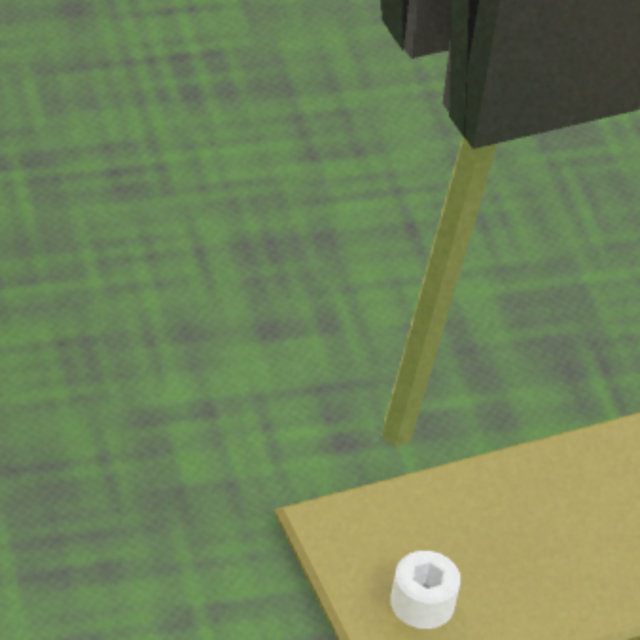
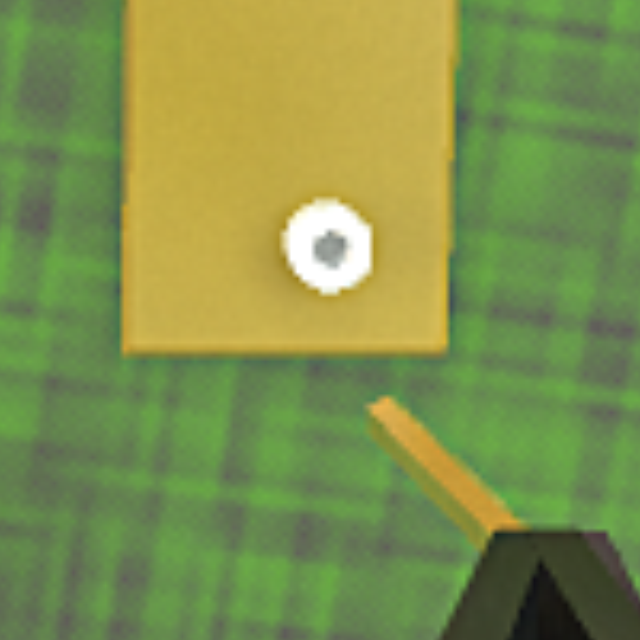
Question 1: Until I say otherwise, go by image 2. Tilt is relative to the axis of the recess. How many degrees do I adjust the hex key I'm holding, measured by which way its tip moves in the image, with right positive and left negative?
5°
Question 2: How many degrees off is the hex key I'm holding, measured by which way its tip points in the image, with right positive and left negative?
-5°
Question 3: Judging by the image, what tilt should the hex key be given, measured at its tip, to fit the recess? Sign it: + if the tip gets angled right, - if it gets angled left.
5°
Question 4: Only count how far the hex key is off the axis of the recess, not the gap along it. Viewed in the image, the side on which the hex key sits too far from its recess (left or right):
Right
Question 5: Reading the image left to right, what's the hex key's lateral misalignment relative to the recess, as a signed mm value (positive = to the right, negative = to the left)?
+0.6 mm
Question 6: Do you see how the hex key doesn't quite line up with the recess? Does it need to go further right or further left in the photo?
It needs to go further left.
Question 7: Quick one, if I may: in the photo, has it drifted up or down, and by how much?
Down, 7.6 mm
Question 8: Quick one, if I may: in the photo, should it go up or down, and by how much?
Up, 7.6 mm
